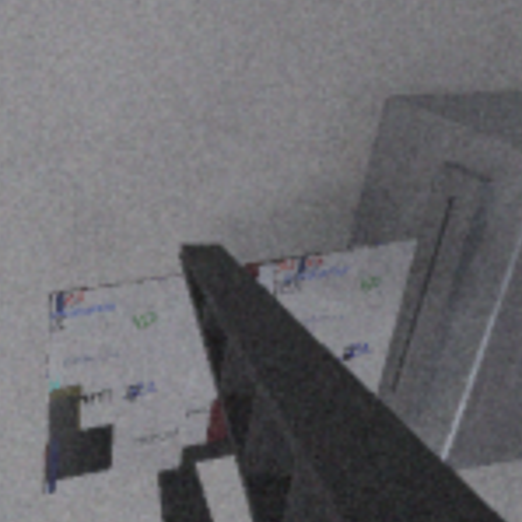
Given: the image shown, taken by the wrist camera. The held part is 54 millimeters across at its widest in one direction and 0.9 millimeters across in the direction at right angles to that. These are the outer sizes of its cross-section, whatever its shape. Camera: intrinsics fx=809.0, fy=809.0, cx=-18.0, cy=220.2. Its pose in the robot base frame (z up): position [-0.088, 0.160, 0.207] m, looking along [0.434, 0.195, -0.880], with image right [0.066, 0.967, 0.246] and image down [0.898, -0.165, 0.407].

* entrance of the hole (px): [421, 299]
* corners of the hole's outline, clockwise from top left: [449, 199], [453, 201], [395, 390], [391, 387]
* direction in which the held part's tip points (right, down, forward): [0.97, -0.12, 0.22]
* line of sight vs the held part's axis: 52.4 deg
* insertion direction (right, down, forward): [0.97, -0.06, 0.24]
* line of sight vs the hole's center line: 48.0 deg
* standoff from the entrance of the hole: 11.2 mm
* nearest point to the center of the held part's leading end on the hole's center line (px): [382, 303]
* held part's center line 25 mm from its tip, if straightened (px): [298, 349]
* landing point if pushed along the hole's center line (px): [429, 334]

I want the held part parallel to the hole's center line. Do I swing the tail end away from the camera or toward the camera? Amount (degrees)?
toward, 2.1 deg

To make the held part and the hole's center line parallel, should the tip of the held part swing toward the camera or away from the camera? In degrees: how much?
away, 2.1 deg

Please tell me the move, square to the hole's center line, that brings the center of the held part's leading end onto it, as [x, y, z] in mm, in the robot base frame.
[-6.7, 0.8, -5.2]

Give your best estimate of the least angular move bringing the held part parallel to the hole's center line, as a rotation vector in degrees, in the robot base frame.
[0, 0, -4]

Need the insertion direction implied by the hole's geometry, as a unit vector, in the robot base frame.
[0.12, 0.99, 0.00]

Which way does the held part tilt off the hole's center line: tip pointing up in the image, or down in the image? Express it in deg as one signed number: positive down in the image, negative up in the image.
-3.4

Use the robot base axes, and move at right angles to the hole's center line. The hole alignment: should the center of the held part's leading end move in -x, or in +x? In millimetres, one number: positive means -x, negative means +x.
6.7

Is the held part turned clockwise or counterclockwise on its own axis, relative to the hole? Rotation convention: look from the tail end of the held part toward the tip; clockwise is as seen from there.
clockwise

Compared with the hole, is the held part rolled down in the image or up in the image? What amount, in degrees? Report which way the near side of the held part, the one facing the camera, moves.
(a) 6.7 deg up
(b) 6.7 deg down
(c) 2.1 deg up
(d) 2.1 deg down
d
